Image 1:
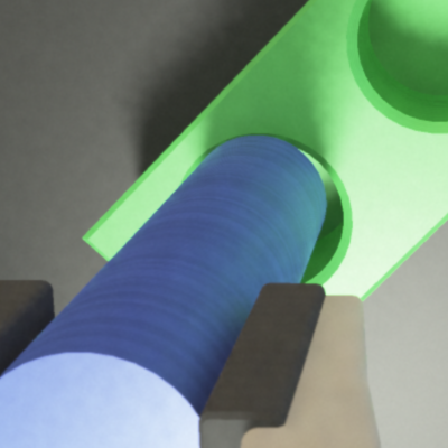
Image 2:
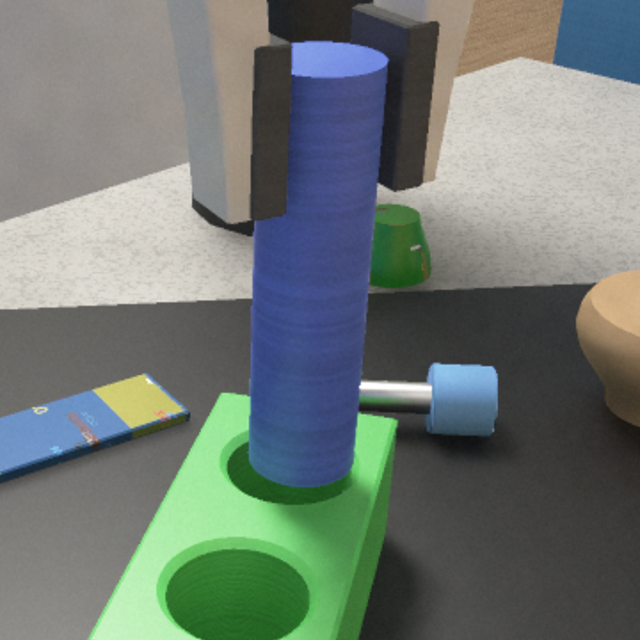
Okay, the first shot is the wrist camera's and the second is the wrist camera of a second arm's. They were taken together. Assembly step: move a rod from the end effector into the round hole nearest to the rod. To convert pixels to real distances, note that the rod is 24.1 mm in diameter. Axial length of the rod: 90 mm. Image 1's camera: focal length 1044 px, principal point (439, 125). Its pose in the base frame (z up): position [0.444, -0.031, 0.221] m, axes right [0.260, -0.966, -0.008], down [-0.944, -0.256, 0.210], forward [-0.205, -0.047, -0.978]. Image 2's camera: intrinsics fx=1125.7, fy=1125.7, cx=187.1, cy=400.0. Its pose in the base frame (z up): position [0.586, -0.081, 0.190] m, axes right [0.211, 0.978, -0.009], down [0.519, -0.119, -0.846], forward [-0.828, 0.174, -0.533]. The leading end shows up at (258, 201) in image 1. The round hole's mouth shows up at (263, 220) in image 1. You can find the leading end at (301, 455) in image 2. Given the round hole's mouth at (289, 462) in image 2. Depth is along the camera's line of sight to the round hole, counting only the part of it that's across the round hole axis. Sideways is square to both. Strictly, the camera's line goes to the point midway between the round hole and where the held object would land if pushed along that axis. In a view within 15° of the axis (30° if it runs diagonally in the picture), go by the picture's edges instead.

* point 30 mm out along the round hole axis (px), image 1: (229, 278)
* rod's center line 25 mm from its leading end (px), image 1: (230, 246)
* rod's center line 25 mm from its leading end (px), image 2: (306, 361)
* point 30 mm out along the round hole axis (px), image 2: (294, 351)
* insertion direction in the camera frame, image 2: [0.01, 0.85, 0.53]
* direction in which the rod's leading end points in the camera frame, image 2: [0.01, 0.85, 0.53]
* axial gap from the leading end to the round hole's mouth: 5.1 mm
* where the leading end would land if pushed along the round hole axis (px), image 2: (300, 473)
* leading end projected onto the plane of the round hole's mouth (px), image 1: (263, 193)
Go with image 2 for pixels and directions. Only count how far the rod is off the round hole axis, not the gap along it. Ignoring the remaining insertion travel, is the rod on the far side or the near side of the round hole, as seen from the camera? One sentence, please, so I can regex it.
It is on the near side.
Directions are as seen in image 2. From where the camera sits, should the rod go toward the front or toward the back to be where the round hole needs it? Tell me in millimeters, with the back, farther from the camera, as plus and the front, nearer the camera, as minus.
+4.5 mm
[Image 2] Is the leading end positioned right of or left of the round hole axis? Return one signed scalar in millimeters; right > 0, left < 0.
2.6
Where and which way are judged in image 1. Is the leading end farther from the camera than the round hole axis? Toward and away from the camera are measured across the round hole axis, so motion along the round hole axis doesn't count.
no
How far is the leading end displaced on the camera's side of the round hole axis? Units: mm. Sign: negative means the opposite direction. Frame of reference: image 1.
4.6
